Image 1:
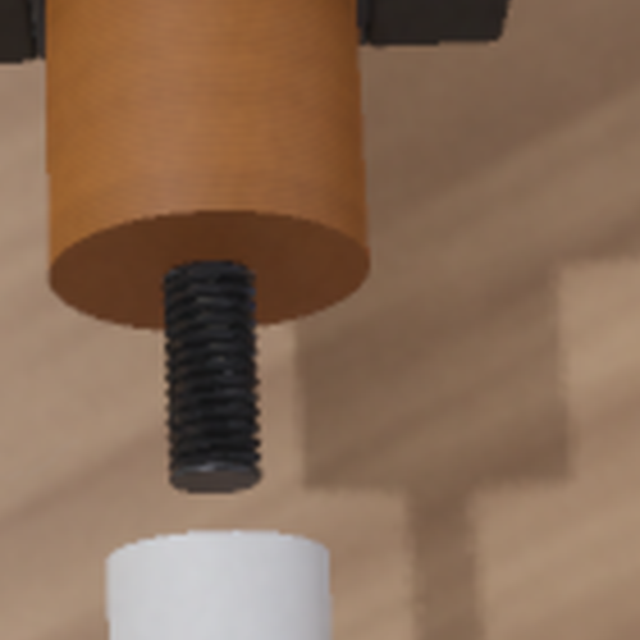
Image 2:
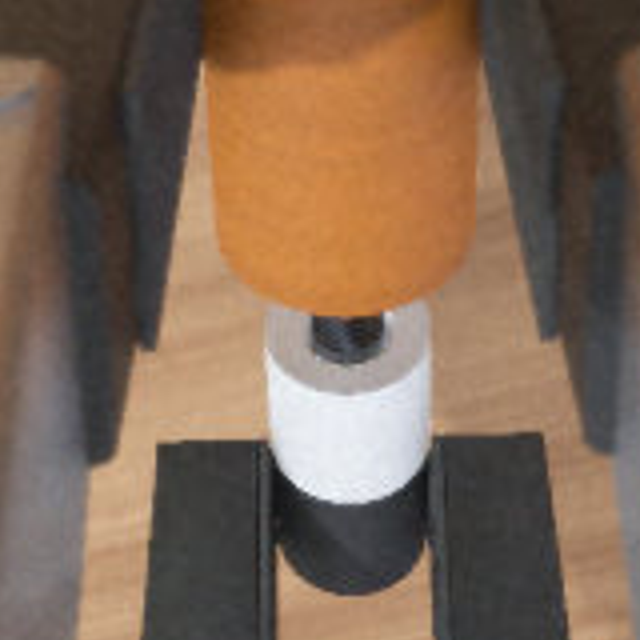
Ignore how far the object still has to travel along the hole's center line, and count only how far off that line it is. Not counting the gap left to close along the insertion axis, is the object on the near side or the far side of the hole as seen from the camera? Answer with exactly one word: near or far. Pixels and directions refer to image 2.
near
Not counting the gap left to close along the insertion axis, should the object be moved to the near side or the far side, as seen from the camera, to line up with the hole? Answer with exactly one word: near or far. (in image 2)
far
